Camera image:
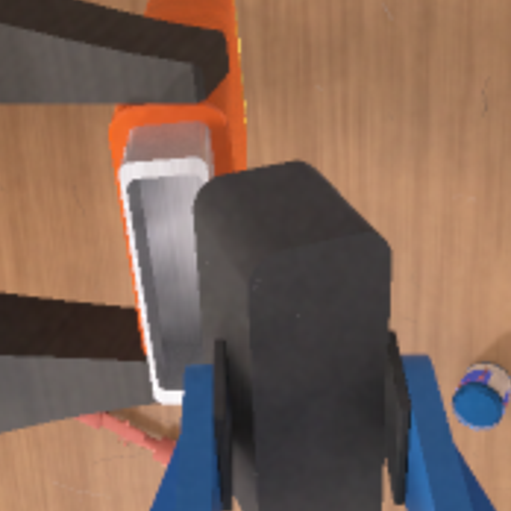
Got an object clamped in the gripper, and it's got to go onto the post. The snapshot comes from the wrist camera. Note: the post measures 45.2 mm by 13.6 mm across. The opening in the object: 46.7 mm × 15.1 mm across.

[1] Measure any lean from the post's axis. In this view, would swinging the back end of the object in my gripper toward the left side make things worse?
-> No
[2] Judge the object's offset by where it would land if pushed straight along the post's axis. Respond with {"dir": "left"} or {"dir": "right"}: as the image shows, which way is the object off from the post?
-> {"dir": "right"}
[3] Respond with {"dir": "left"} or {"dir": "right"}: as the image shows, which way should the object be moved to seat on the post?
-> {"dir": "left"}
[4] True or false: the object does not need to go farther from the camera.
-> False
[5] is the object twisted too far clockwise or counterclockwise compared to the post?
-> clockwise
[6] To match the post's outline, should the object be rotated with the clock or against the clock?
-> against
